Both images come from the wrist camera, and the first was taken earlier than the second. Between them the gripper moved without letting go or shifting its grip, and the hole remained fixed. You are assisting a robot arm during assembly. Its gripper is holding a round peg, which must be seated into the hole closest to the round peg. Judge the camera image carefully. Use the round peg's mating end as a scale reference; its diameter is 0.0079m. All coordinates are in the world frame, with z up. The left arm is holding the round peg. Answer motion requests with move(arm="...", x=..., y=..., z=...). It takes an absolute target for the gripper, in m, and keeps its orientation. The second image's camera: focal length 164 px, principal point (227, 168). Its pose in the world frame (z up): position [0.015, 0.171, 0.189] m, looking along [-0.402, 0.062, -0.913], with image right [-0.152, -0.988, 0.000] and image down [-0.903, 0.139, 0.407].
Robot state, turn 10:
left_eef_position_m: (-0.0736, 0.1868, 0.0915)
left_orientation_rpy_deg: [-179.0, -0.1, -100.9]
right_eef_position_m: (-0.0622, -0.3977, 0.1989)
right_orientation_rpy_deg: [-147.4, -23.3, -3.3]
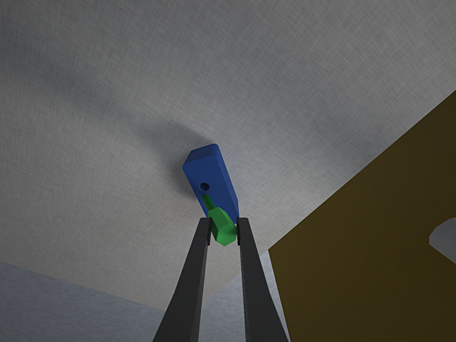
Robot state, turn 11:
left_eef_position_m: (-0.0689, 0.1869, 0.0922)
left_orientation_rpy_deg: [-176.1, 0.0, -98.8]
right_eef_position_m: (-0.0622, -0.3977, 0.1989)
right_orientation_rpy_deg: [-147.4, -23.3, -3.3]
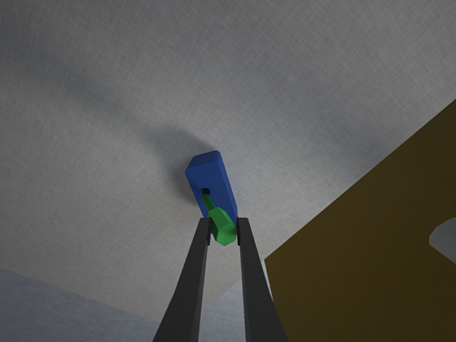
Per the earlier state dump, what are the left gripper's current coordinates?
(-0.0689, 0.1869, 0.0922)

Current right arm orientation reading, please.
[-147.4, -23.3, -3.3]
